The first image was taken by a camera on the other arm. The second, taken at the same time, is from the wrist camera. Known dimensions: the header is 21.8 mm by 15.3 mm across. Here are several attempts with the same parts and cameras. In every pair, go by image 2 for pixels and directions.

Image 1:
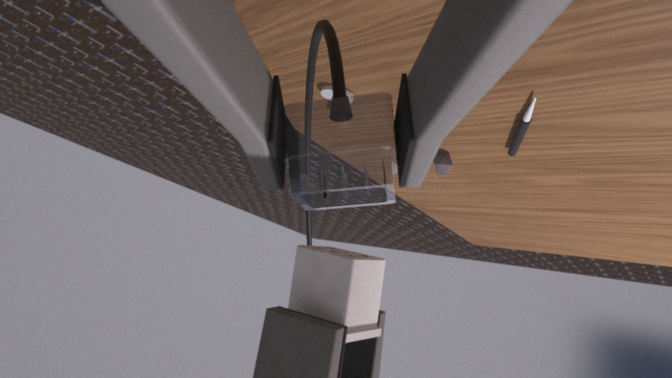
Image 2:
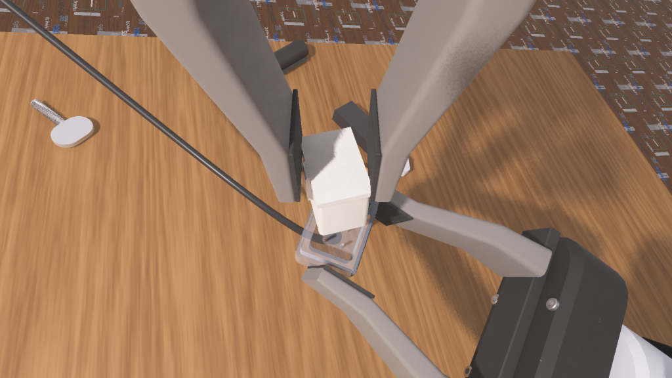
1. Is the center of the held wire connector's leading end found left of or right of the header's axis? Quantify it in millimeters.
3.5 mm left
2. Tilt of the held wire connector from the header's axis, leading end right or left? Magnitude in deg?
6° right
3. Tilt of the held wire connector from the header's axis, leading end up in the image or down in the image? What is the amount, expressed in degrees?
16° down
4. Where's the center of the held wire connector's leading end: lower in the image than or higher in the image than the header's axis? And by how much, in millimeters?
4.2 mm higher
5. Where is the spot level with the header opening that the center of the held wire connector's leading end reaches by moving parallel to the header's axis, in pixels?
x=330, y=211

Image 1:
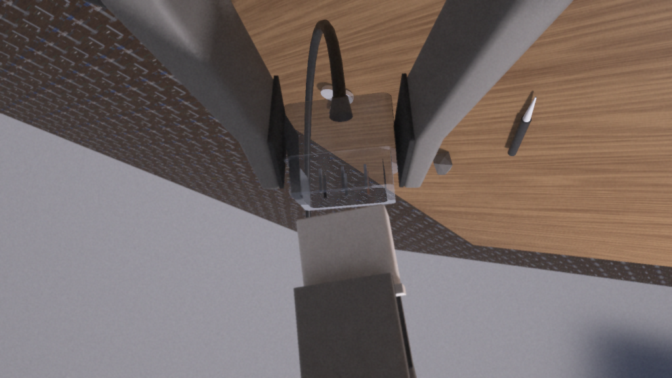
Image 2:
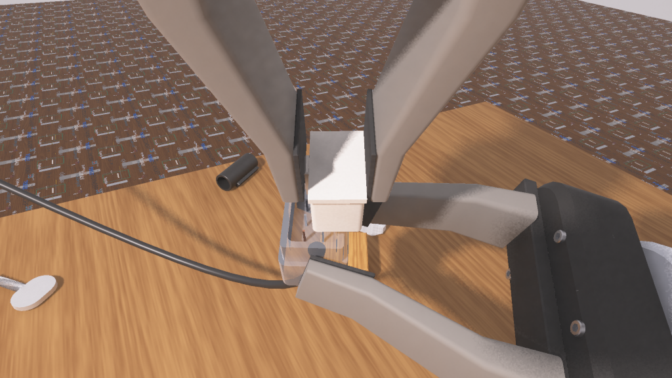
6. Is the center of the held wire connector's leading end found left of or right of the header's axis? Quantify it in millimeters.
7.3 mm right
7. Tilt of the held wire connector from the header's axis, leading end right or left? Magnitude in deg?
0°
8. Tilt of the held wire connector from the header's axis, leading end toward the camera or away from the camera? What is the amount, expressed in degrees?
5° away
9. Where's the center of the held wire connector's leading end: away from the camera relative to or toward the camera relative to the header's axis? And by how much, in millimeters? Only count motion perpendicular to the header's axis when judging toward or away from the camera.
0.9 mm toward
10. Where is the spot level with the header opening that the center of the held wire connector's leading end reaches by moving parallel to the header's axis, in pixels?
x=336, y=213

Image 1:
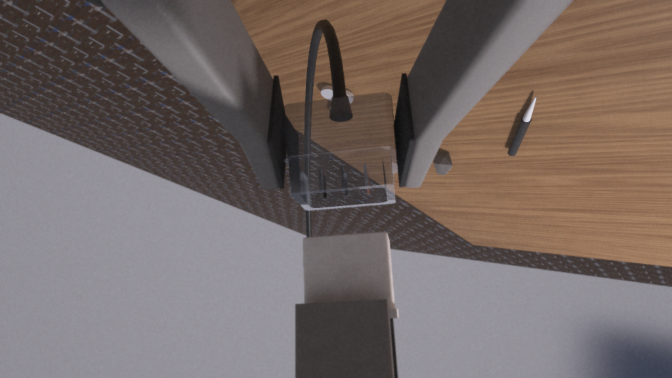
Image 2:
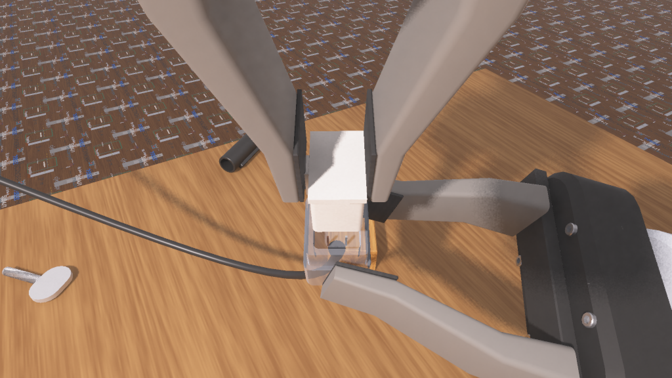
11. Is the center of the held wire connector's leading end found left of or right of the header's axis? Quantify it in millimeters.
0.0 mm
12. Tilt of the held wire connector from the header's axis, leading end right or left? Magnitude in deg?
0°
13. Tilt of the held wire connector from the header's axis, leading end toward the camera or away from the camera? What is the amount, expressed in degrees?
0°
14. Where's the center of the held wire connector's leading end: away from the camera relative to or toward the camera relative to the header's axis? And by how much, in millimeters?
0.0 mm
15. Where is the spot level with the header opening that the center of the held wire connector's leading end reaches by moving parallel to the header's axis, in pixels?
x=336, y=218

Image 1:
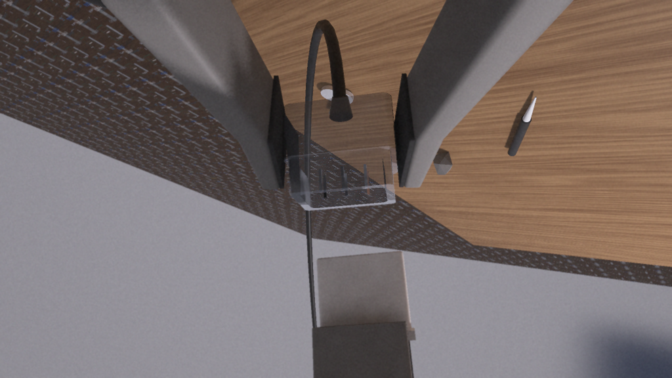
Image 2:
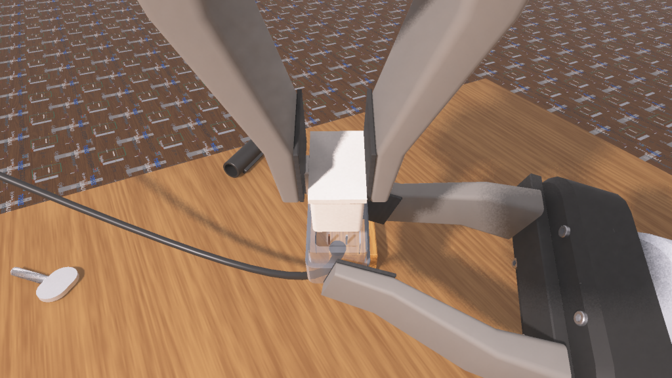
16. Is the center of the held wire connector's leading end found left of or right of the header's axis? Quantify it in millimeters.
0.3 mm left
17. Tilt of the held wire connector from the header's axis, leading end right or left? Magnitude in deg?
0°
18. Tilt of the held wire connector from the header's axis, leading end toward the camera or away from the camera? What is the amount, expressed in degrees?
1° away
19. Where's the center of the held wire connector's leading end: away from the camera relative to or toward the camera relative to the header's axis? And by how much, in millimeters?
3.3 mm toward
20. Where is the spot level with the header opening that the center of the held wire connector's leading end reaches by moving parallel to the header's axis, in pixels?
x=336, y=226
